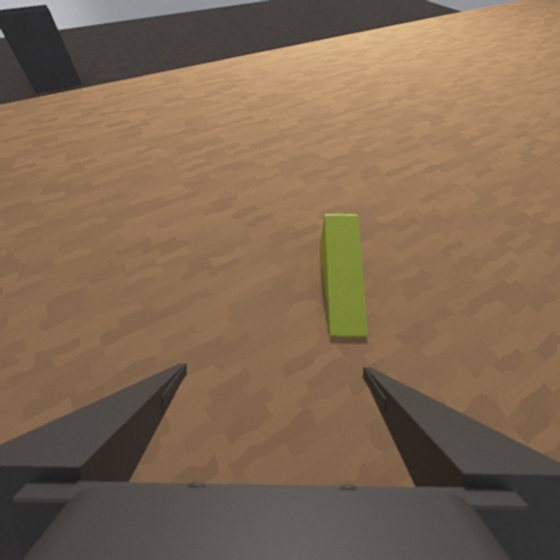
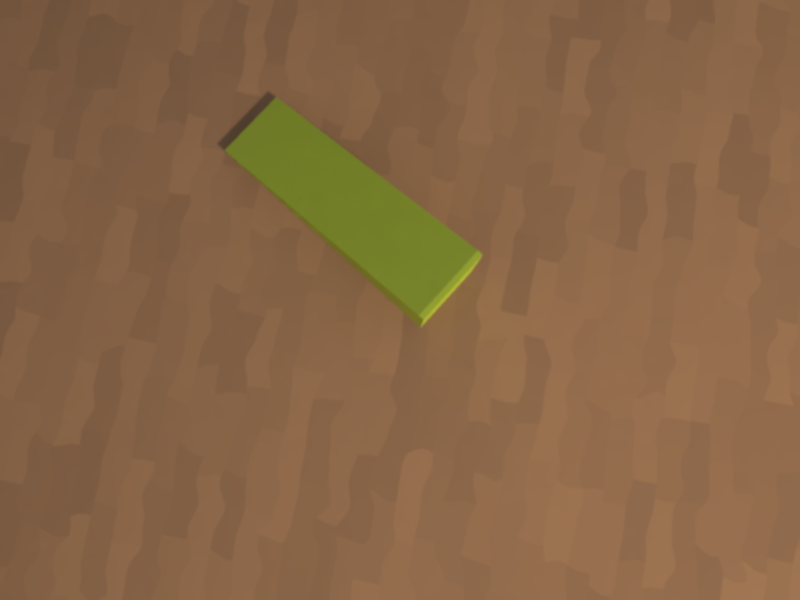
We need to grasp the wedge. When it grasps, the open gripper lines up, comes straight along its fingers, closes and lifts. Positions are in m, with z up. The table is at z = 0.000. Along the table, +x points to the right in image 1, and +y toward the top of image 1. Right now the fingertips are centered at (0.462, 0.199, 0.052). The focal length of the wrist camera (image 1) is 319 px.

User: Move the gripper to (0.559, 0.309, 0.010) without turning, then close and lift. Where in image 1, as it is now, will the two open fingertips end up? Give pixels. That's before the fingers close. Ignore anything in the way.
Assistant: (338, 261) and (447, 264)

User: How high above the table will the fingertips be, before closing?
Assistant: 0.010 m

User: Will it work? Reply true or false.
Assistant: false
